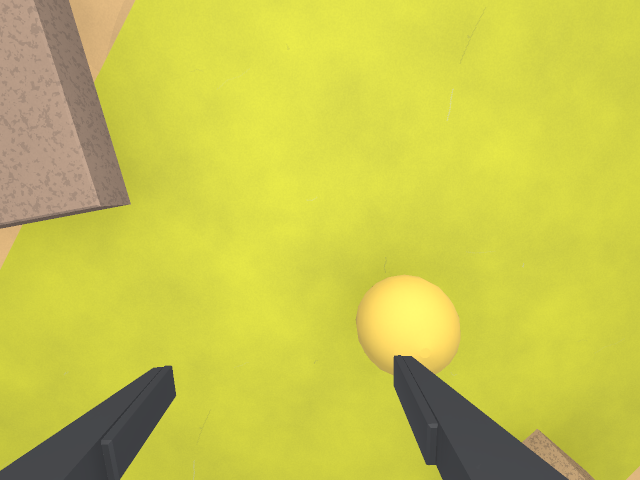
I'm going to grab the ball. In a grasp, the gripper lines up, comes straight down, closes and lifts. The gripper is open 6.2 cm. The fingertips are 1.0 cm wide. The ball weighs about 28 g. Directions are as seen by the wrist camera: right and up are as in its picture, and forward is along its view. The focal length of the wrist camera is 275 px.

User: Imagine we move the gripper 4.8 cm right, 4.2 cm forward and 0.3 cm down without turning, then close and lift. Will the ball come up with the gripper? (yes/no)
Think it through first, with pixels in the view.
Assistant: Open fingertips: [335, 337] and [476, 330]
Their height above the table: 2.7 cm
Way in: clear.
The fingers overlap it by 1.8 cm from their tips.
Width at the pads: 4.2 cm
Once gripped, the pads press on it about 10° from head-on.
Weight: about 28 g
Center of mass: [405, 324], 0.2 cm horizontally from the middle of where it's gripped
The pads can hold that.
Answer: yes
